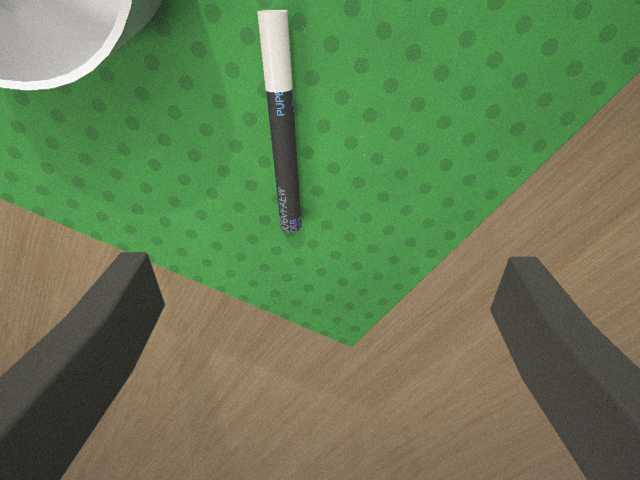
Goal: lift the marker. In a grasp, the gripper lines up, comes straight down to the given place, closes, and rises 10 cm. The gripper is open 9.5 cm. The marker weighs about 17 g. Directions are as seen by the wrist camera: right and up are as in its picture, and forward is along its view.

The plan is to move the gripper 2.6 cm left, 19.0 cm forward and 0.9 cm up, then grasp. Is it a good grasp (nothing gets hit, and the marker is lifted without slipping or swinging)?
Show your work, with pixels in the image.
Open fingertips: [227, 243] and [349, 245]
Their height above the table: 0.9 cm
Way in: clear.
Between the pads: nothing. They close 0.5 cm to the side of it.
Answer: No

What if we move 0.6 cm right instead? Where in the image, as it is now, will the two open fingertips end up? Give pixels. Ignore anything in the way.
[176, 280] and [518, 285]

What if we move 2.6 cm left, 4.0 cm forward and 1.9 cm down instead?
[134, 319] and [380, 323]

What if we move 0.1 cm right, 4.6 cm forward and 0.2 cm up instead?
[209, 264] and [446, 267]

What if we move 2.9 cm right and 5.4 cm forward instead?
[280, 267] and [507, 270]
